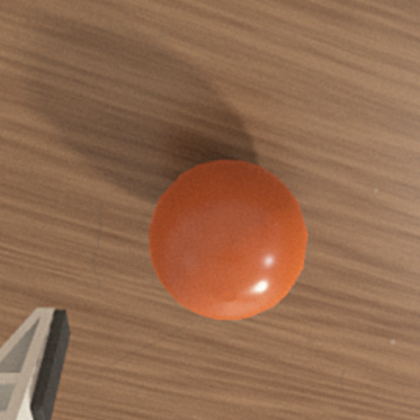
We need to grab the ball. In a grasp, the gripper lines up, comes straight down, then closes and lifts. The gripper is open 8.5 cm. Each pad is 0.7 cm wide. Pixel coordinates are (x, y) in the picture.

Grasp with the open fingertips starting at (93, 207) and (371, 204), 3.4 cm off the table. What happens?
It slips out as the fingers close.
